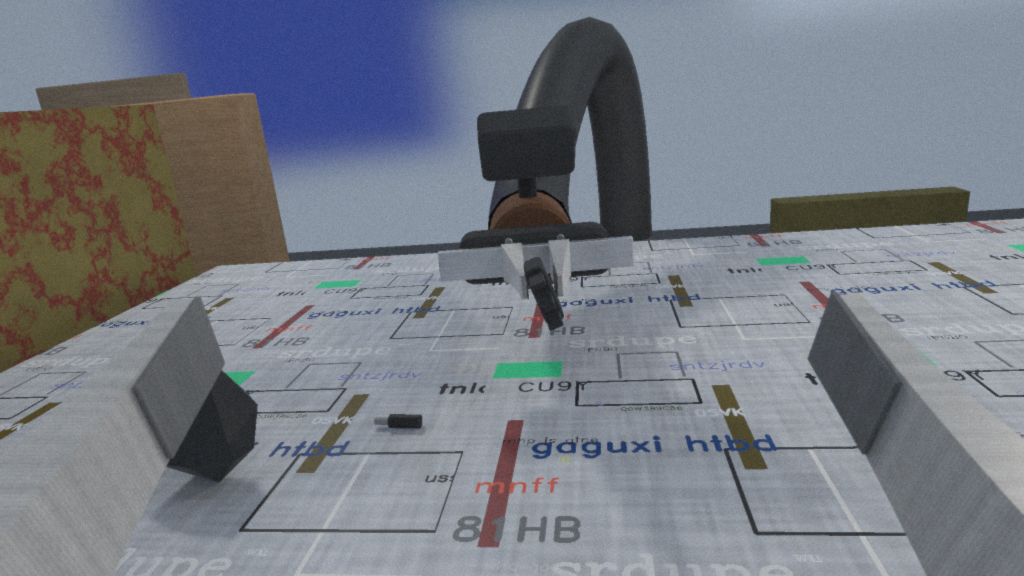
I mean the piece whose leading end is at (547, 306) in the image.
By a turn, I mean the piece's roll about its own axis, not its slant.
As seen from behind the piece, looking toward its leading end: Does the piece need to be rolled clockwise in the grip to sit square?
no
